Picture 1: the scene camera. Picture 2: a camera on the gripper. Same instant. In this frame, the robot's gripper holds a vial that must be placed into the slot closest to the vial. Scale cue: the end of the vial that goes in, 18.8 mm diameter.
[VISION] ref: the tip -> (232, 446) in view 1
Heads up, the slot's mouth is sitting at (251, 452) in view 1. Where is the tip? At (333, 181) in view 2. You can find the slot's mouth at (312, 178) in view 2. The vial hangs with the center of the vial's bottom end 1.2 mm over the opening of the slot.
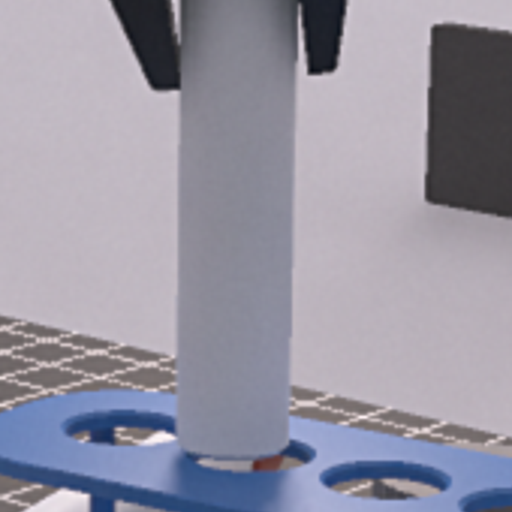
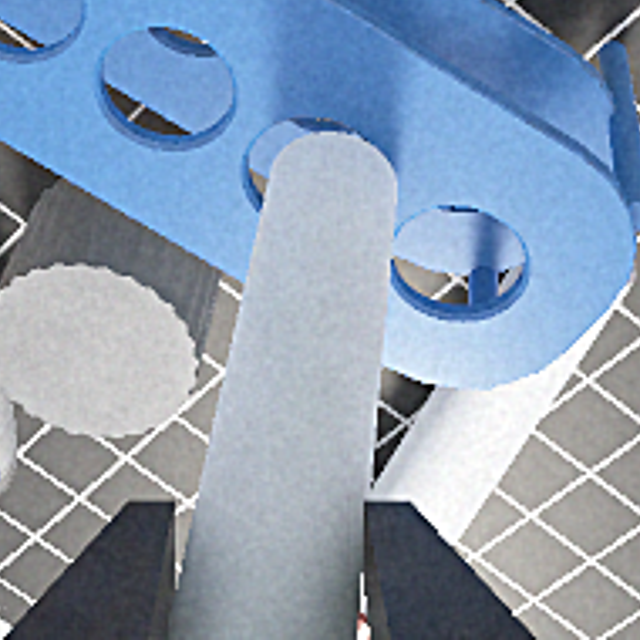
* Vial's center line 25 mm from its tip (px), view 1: (234, 299)
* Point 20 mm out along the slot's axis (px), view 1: (253, 335)
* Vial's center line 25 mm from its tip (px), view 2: (315, 297)
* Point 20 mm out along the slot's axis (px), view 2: (296, 267)
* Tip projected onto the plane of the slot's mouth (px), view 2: (334, 176)
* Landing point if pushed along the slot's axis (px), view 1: (232, 453)

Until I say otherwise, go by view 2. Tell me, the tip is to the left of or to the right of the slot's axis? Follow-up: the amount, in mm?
3 mm right

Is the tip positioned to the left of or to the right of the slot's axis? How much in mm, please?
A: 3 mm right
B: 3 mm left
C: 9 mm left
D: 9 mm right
A

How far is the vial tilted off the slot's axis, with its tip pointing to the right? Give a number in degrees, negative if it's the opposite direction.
0

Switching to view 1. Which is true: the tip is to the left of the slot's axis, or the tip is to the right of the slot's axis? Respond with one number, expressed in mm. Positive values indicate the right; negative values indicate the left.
-3

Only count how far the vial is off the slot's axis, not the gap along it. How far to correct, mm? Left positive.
-3 mm

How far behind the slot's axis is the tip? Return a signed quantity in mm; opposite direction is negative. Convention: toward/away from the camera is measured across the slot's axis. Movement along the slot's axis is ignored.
-1
